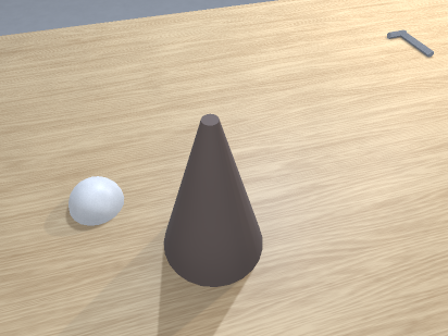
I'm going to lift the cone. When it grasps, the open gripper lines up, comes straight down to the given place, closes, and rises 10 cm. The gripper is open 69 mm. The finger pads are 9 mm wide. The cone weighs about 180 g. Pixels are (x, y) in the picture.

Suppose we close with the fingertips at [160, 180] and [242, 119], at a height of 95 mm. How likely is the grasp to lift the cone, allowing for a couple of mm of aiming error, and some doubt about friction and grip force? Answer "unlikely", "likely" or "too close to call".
likely
